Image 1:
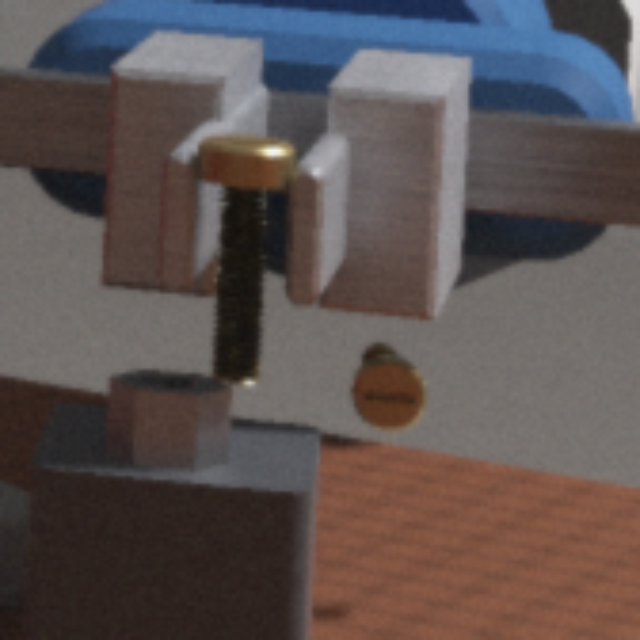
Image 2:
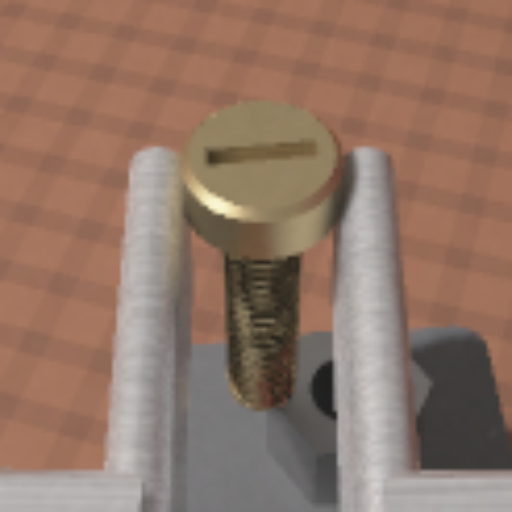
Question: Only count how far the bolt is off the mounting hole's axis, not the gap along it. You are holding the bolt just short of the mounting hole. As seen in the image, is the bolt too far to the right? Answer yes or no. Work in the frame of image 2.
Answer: No
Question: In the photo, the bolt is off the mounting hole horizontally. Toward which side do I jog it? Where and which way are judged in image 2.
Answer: The right side
